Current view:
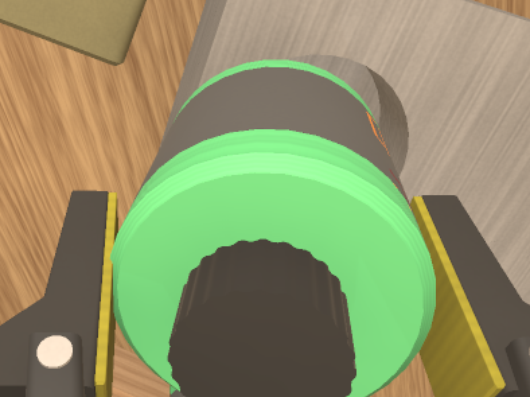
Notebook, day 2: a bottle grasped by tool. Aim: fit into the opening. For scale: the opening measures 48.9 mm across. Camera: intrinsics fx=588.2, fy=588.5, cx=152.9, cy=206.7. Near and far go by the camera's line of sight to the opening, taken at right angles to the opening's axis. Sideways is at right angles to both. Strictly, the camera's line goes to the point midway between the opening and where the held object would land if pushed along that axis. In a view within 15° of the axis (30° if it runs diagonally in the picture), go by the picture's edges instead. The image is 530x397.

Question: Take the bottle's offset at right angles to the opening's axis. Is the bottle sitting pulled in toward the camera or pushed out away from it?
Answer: Pulled in toward the camera, 6.1 mm.
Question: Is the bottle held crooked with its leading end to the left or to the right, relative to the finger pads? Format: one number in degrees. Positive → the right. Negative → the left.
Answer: 12
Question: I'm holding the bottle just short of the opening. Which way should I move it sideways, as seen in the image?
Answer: Right.
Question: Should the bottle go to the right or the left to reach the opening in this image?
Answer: The right
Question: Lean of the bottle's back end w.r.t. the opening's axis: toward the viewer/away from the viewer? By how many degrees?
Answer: Toward, 7°
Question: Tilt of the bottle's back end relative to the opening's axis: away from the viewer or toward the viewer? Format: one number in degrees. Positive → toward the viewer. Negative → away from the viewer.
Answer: 7
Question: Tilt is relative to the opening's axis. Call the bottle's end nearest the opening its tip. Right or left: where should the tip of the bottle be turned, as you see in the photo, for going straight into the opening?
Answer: left
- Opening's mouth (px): [304, 156]
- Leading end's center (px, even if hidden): [270, 162]
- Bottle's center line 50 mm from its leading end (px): [263, 290]
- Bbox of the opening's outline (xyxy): [202, 55, 408, 242]
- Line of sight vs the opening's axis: 28°
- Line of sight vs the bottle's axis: 23°
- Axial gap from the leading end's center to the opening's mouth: 6.9 mm
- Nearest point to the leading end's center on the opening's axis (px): [311, 169]
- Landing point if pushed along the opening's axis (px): [265, 150]
